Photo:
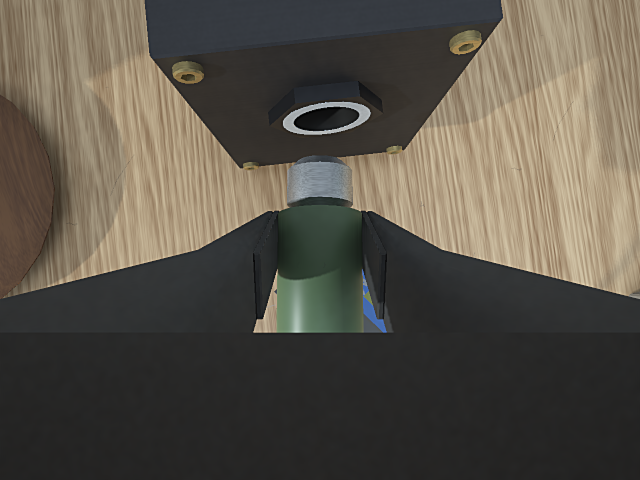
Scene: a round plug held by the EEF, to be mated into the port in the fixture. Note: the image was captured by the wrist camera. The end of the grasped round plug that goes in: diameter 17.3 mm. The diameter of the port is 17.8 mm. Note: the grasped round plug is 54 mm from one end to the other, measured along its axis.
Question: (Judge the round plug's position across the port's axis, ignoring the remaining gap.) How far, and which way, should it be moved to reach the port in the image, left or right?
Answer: 3.1 mm right
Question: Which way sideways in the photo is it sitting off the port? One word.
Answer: left
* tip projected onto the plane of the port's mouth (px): (315, 121)
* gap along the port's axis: 11.5 mm
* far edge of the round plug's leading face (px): (320, 170)
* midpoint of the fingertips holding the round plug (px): (319, 234)
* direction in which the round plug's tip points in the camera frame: [0.00, -0.99, 0.15]
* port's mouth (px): (326, 119)
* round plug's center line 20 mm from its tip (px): (320, 237)
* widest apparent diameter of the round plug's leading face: 45 px
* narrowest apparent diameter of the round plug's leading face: 15 px
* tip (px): (320, 163)
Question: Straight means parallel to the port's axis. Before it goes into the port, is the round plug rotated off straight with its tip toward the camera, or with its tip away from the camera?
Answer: It's rotated with its tip away from the camera.
